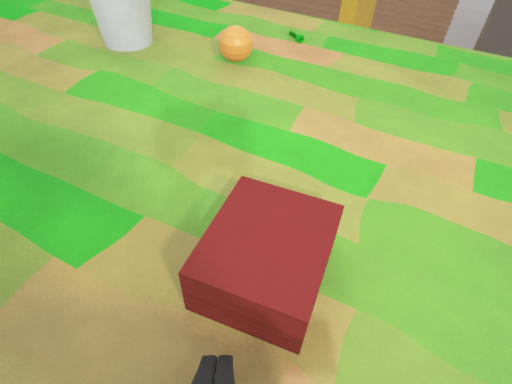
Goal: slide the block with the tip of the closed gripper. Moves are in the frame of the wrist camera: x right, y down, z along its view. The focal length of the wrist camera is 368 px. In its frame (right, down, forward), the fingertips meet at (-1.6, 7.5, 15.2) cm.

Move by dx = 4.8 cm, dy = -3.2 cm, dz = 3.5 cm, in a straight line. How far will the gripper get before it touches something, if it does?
About 1.9 cm

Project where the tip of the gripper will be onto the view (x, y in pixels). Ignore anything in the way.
(318, 276)

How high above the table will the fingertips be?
0.8 cm
